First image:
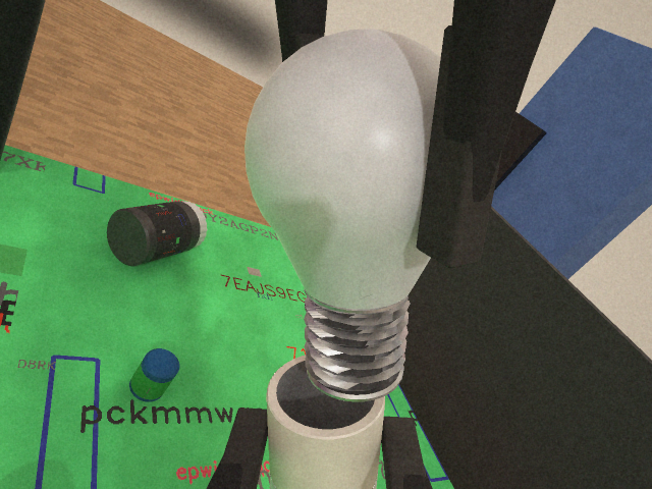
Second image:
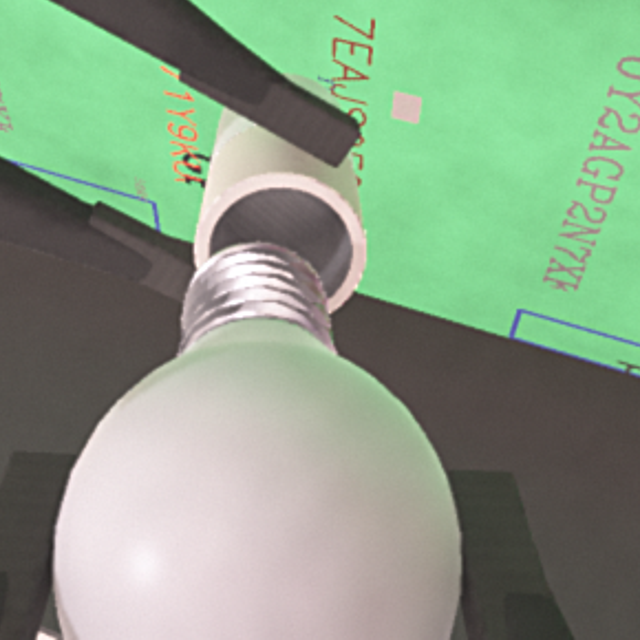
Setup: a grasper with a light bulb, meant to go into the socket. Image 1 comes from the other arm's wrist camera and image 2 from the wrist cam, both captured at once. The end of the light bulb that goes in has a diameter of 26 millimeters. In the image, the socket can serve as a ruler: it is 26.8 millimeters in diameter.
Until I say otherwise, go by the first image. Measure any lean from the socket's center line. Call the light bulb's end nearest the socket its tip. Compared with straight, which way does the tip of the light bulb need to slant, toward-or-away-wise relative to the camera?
Away from the camera
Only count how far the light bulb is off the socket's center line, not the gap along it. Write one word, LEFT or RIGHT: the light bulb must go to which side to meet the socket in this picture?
LEFT
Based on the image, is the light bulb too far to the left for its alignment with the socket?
No
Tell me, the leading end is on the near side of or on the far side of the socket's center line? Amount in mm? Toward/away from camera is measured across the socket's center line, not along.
0.3 mm to the near side
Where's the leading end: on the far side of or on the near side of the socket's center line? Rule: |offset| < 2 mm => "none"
none
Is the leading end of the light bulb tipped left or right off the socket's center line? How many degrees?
1° right
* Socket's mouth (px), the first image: (325, 389)
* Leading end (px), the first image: (354, 369)
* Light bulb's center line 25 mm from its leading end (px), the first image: (356, 284)
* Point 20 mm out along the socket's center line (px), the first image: (327, 328)
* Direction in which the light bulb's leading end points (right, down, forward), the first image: [0.00, 0.93, 0.37]
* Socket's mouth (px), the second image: (280, 253)
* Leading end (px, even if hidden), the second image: (256, 302)
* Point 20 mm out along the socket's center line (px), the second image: (279, 311)
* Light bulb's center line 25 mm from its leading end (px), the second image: (257, 388)
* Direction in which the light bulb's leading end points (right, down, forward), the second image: [-0.03, -0.32, 0.95]
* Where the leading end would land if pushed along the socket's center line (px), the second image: (257, 280)
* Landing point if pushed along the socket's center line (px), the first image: (352, 392)
